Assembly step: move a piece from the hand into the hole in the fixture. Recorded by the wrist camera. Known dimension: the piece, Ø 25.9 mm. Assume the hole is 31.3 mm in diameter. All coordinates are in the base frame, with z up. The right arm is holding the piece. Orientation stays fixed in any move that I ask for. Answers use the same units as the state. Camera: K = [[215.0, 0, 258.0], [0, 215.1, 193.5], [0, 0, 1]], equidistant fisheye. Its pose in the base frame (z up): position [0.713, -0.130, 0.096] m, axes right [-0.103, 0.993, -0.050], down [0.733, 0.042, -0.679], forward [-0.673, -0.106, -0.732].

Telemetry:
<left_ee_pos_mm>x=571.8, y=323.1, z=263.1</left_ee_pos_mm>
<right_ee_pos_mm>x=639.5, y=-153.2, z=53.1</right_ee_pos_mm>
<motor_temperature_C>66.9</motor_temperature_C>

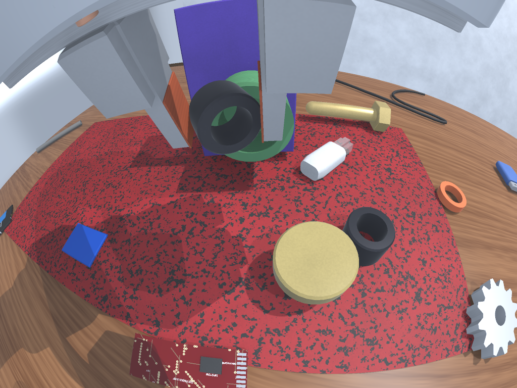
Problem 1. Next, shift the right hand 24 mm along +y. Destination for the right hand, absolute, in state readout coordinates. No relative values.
x=639.5, y=-129.2, z=53.1
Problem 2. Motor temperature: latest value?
66.9 C
